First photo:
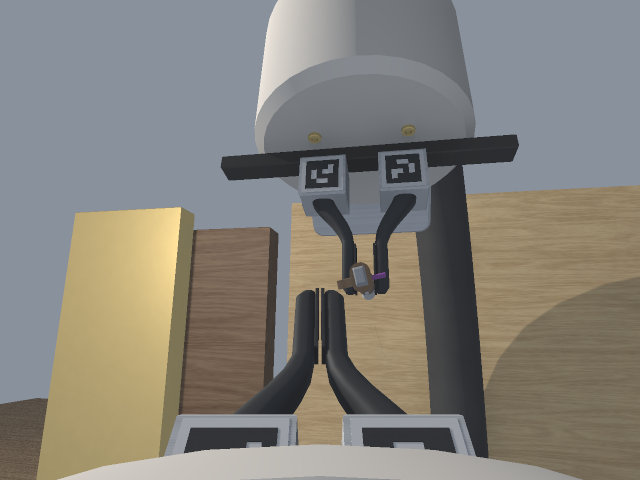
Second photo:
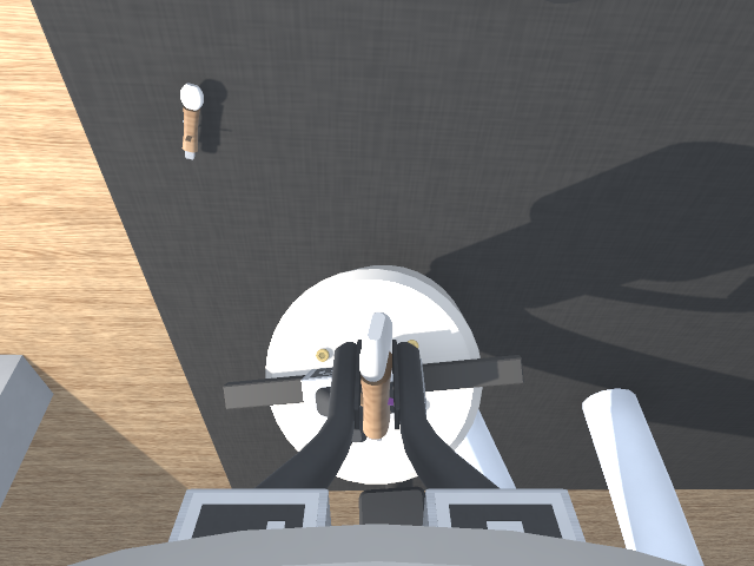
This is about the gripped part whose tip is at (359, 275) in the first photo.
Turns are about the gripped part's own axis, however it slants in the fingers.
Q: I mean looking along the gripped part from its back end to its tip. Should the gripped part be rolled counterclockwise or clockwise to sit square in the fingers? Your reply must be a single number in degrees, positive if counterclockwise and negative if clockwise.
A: 11
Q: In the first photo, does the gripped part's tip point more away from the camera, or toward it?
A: toward
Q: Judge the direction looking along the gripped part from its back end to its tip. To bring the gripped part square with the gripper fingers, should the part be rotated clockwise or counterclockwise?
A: counterclockwise
